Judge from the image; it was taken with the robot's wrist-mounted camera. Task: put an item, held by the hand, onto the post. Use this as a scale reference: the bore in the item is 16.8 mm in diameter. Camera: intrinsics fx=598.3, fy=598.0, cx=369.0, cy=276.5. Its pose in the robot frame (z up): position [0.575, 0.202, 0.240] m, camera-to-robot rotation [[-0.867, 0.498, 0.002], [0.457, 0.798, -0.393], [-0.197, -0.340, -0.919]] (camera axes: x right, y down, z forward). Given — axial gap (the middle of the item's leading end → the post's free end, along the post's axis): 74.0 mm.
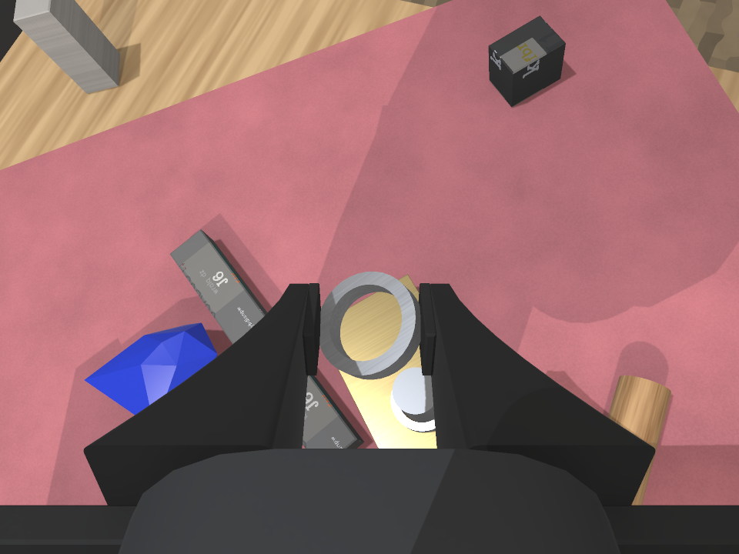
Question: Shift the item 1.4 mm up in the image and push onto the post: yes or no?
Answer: No. That move goes the wrong way. Tilt the item's top 11.9° right, pivoting on its lower end. Move the item 1.4 mm down in the image. Then push it straight on.
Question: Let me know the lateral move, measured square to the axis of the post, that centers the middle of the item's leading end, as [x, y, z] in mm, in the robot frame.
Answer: [1.0, 1.0, 0.0]
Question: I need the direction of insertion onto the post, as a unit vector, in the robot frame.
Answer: [0.00, 0.00, -1.00]
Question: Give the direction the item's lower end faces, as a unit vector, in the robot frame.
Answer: [-0.18, 0.10, -0.98]
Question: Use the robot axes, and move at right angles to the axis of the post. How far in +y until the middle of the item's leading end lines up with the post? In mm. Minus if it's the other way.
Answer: 1.0
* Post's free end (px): (415, 390)
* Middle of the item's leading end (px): (374, 328)
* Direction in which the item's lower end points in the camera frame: [0.39, 0.33, 0.86]
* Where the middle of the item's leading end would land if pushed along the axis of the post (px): (416, 386)
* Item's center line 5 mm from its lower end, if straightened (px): (370, 322)
